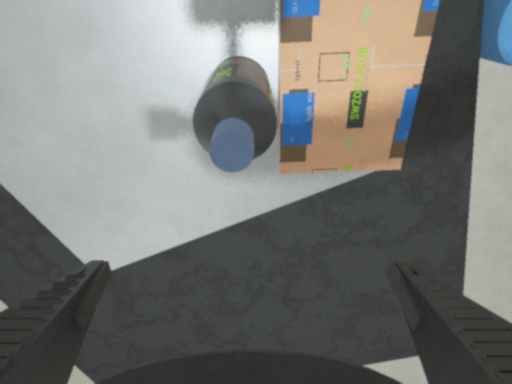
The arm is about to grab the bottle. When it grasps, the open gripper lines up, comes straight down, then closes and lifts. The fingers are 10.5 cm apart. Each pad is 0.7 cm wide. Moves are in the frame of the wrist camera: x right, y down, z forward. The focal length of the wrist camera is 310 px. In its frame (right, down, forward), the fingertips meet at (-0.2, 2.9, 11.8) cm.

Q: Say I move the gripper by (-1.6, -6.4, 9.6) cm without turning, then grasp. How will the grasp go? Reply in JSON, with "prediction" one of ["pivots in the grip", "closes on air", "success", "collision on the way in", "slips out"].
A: {"prediction": "success"}

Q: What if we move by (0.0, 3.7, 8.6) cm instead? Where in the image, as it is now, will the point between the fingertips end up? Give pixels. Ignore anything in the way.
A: (252, 292)

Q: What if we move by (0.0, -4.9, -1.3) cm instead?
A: (249, 129)
